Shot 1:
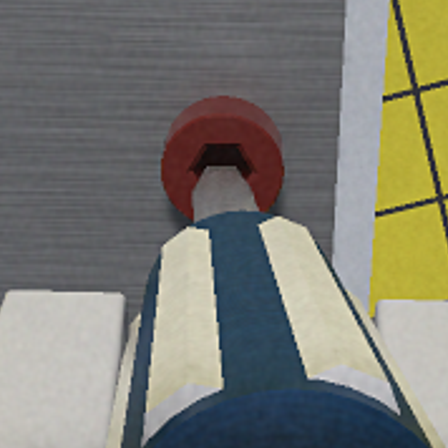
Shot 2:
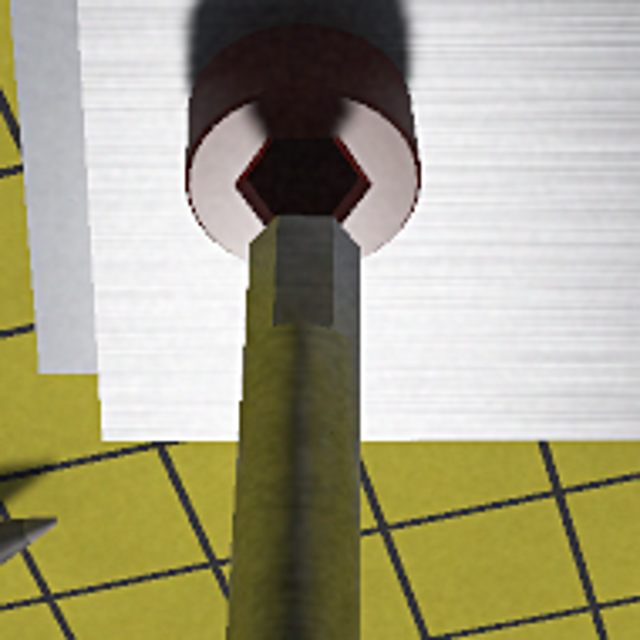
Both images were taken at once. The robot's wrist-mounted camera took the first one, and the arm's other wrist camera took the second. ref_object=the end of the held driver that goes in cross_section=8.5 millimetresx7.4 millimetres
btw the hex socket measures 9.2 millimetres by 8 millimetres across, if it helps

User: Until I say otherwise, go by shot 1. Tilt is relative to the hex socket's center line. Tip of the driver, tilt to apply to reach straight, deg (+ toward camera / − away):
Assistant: 13.9°
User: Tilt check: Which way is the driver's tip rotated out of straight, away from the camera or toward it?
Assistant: The tip is rotated 13.9° away from the camera.
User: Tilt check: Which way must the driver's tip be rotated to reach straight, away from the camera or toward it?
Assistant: The tip must be rotated 13.9° toward the camera.
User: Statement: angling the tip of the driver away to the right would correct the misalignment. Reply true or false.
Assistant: true
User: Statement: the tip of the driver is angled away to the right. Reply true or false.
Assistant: false
